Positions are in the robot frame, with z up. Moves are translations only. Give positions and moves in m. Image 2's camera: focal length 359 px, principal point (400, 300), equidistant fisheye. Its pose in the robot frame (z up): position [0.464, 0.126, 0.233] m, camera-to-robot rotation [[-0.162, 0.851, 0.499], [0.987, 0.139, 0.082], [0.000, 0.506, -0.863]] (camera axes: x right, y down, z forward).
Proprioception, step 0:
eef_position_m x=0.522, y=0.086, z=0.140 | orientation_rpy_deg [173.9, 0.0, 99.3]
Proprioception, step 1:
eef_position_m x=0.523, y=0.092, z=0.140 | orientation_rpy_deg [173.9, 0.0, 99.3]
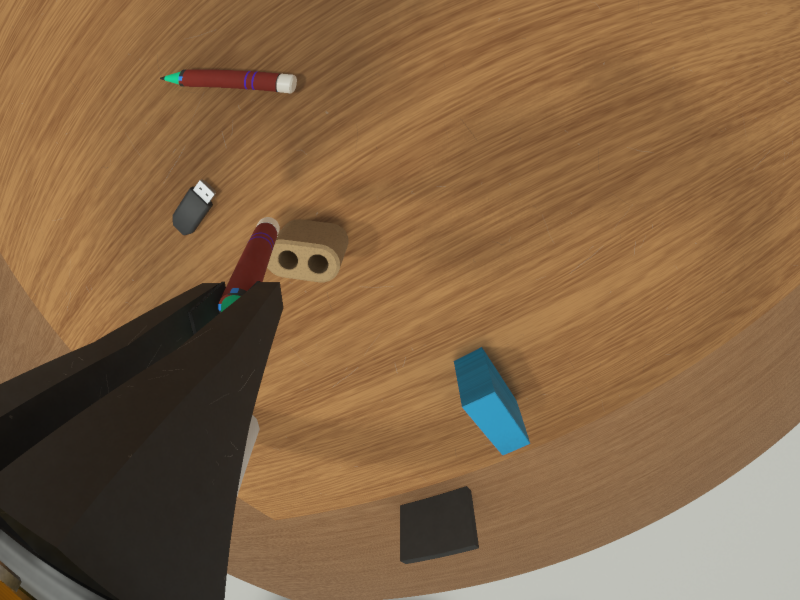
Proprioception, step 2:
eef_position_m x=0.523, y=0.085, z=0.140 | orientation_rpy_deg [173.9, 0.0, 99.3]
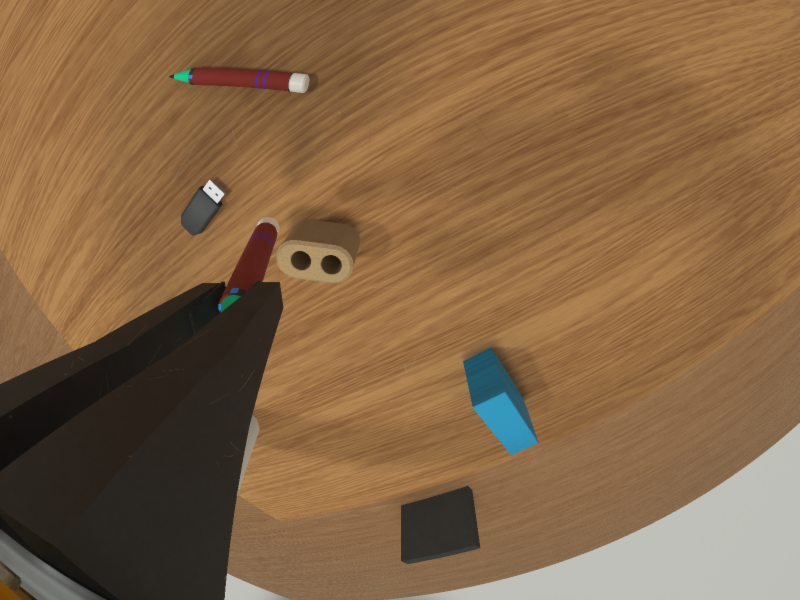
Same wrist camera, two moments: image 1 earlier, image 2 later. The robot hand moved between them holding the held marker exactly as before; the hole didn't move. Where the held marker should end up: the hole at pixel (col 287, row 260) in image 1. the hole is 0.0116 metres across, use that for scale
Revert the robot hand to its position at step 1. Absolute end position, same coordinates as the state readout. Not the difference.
x=0.523, y=0.092, z=0.140
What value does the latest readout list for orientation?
[173.9, 0.0, 99.3]
